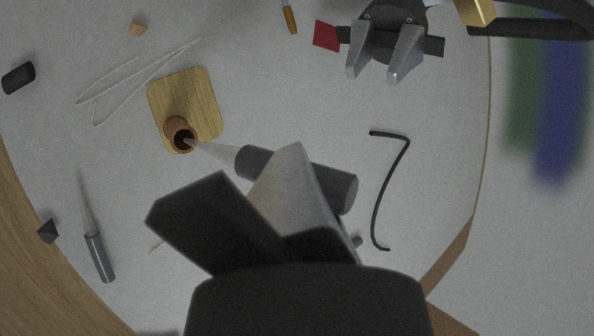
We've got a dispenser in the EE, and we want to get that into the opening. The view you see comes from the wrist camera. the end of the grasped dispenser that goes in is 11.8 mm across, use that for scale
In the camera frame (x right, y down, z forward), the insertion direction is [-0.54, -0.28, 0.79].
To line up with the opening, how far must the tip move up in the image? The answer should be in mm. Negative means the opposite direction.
0
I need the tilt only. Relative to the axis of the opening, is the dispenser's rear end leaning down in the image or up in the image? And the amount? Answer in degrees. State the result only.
5° down
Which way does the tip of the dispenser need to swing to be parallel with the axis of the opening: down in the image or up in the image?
down
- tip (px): [184, 140]
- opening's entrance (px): [184, 139]
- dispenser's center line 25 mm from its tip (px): [210, 148]
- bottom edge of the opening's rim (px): [185, 150]
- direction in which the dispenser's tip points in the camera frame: [-0.85, -0.26, 0.47]
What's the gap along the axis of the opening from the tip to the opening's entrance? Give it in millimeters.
Can't tell exactly from nearly end-on: about 0 to 14 mm. A side view would settle it.
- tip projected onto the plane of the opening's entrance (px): [184, 139]
